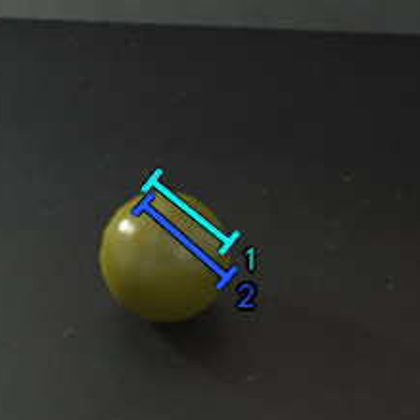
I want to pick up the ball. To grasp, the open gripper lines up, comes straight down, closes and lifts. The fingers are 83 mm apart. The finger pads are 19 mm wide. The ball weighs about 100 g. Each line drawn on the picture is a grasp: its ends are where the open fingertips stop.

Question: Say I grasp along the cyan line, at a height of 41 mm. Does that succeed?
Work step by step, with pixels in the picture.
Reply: Open fingertips: [151, 180] and [229, 242]
Way in: a finger hits the ball at [217, 225].
Answer: No
